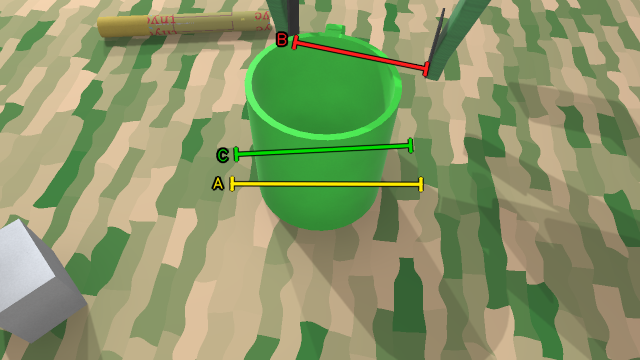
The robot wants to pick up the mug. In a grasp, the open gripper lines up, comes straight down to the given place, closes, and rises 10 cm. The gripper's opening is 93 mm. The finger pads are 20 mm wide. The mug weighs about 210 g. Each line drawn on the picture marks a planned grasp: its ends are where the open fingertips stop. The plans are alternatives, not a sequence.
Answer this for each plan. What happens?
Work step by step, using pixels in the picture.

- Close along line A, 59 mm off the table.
Open fingertips: [232, 183] and [420, 184]
Way in: clear.
The fingers overlap it by 26 mm from their tips.
They only catch its edge, so the first finger pushes it aside.
Answer: A finger catches its edge, and pushes it aside.

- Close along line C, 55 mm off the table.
Open fingertips: [236, 154] and [410, 145]
Way in: clear.
The fingers overlap it by 29 mm from their tips.
Width at the pads: 74 mm
Once gripped, the pads press on it about 20° from head-on.
Weight: about 210 g
Center of mass: [322, 135], 28 mm horizontally from the middle of where it's gripped
The pads can hold that.
Answer: It's held firmly, and lifts cleanly.
